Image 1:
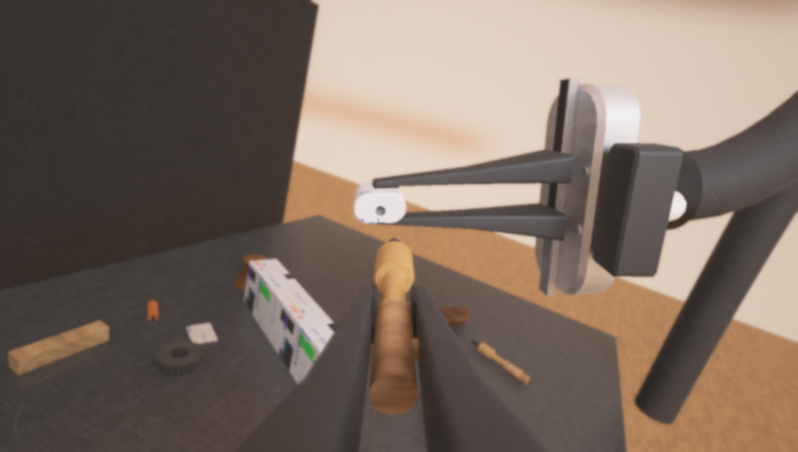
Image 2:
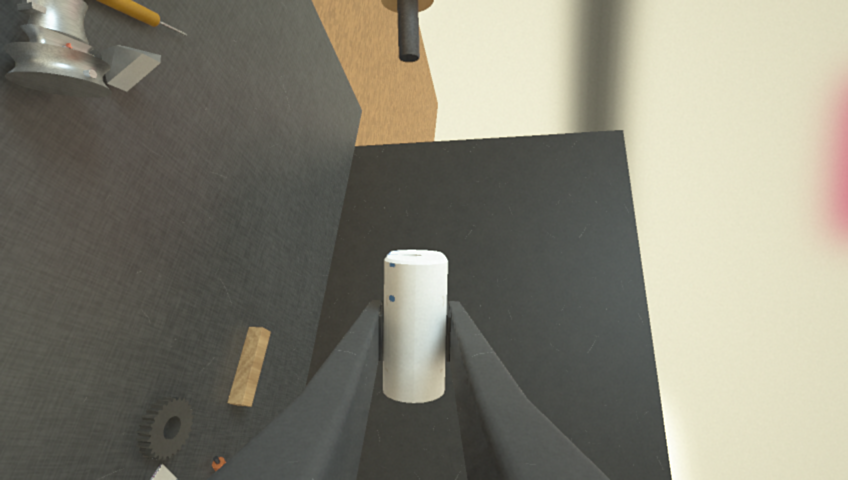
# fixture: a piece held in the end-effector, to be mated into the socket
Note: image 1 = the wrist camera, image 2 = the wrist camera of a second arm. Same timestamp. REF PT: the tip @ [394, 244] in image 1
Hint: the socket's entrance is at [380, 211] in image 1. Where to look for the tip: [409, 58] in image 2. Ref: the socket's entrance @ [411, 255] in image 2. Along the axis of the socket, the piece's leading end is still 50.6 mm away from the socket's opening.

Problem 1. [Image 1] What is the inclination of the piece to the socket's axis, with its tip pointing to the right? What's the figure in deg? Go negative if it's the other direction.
4.4

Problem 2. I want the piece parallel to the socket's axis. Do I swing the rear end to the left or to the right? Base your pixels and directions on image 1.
Right

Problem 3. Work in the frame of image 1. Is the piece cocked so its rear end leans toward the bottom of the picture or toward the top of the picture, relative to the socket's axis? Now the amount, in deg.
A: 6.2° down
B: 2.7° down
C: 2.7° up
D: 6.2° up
B

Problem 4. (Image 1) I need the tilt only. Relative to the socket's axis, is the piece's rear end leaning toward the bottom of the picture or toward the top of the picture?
Down

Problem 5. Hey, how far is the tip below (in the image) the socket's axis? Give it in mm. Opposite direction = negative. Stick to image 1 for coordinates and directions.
1
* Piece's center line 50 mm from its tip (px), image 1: [393, 305]
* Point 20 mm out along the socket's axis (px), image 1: [382, 221]
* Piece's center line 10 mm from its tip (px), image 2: [408, 19]
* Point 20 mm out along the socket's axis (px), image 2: [413, 180]
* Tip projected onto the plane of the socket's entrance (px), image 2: [405, 256]
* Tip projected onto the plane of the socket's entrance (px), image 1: [387, 213]

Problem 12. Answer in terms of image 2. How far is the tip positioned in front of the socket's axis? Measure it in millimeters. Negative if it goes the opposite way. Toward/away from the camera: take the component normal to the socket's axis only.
4

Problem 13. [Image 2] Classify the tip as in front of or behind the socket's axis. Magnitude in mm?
In front, 4 mm
